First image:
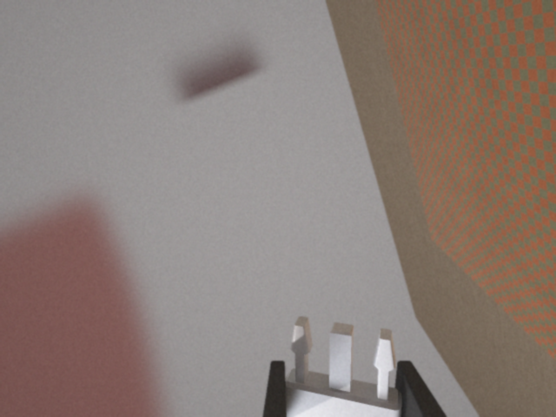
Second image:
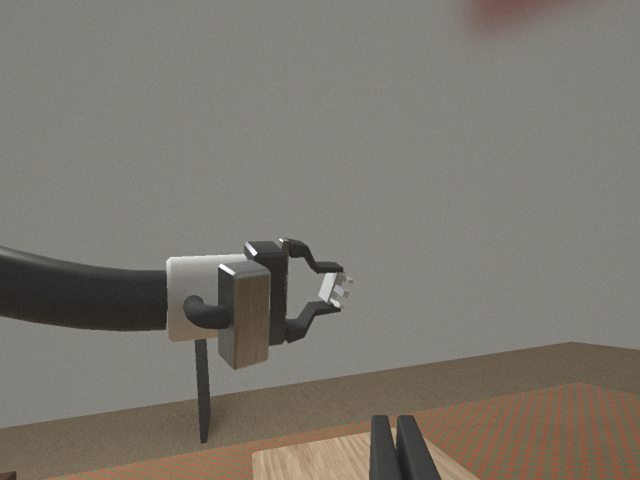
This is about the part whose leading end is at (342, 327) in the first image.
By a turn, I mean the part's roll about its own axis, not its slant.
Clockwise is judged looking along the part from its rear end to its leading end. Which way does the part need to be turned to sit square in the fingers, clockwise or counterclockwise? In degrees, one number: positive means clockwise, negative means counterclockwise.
19

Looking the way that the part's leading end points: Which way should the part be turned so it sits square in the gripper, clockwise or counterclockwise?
Clockwise
